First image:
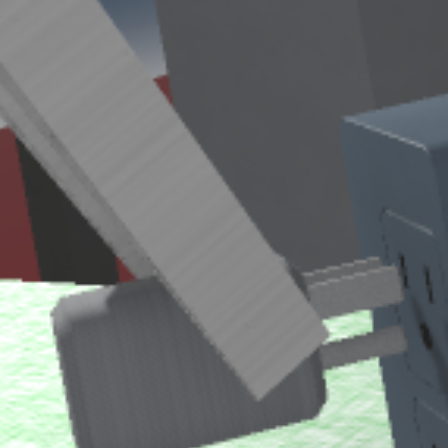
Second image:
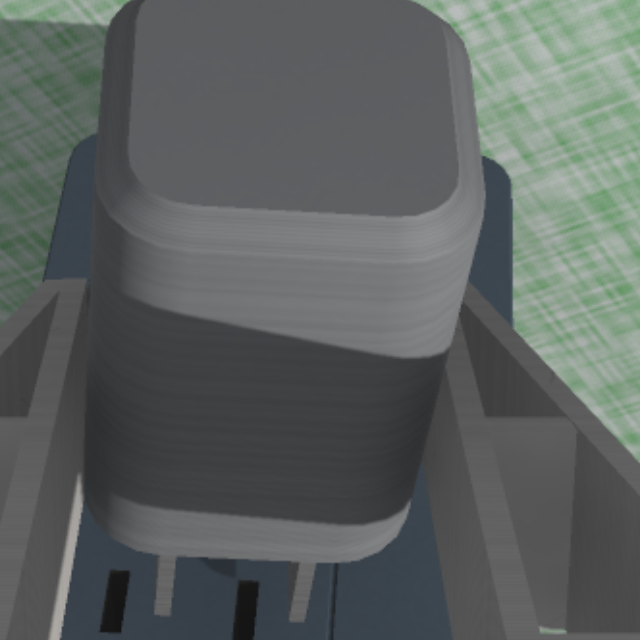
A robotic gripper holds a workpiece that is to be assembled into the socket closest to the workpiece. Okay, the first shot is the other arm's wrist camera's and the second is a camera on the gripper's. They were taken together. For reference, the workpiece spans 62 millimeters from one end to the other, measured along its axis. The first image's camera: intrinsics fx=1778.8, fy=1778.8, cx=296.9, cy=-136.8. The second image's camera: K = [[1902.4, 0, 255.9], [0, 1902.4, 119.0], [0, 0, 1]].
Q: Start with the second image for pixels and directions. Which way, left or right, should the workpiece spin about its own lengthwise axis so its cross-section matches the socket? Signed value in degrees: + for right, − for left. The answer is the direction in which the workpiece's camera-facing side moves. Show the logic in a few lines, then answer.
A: Across its tip, its midline runs from [157, 541] to [302, 547]
Matched to the socket, that would run from [157, 535] to [302, 553]
So it's rolled about 5° right
Answer: -5
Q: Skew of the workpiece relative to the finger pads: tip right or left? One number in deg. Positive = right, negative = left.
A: -5
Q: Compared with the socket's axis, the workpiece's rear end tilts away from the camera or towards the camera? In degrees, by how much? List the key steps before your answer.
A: If it were straight, the workpiece would be seen about 32° from end-on
It's seen about 32° from end-on
Its rear end leans 32 - 32 = 0°
Answer: 0°
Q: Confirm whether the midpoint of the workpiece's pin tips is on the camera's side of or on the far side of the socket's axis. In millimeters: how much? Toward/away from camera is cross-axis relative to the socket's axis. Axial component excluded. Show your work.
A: The second image: tip at [230, 544], socket at [186, 560]
The first image: tip at [397, 305], socket at [420, 305]
Let g be the gap along the axis, d the offset away from the second image's camera, and s the offset to the right in the second image
s ≈ 4.3 mm
In the second image it looks 1.3 mm out along the axis: 0.53 g + 0.85 d - 0.02 s = 1.3
In the first image it looks 4.1 mm out along the axis: 0.95 g + 0.05 d + 0.3 s = 4.1
Solving: g = 3.0 mm, d = -0.2 mm
Answer: 0.2 mm to the camera's side
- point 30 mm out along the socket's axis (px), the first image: [265, 346]
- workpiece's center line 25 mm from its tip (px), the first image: [266, 337]
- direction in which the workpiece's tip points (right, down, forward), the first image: [0.96, -0.18, 0.21]
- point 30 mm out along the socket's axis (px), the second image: [177, 373]
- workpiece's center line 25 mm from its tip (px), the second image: [251, 390]
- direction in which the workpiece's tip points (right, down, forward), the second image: [-0.09, 0.70, 0.71]
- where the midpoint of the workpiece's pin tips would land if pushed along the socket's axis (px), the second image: [230, 560]
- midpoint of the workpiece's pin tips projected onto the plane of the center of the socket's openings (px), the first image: [412, 301]
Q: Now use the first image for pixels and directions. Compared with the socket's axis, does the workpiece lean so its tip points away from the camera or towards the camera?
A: towards
